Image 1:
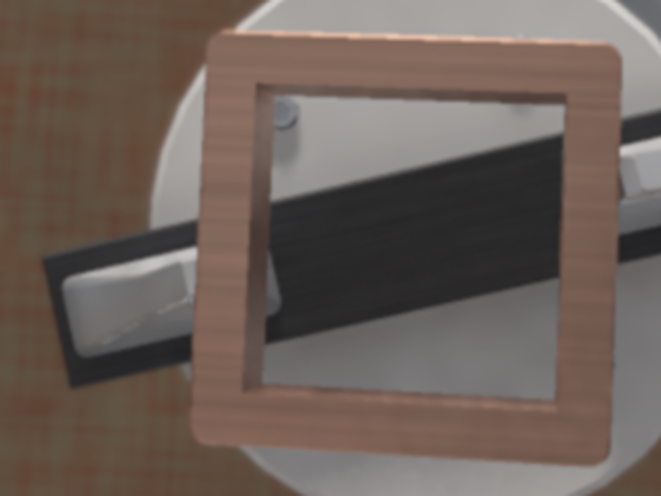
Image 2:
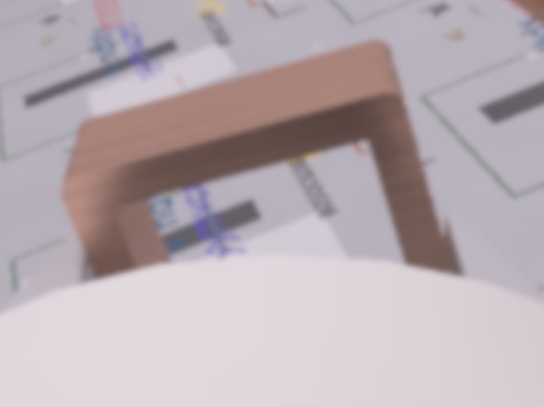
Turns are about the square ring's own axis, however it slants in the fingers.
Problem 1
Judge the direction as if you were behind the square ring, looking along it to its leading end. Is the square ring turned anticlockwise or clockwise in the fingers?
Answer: Anticlockwise
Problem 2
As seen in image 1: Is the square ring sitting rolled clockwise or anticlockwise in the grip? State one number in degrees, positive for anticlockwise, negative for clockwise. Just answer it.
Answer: -16
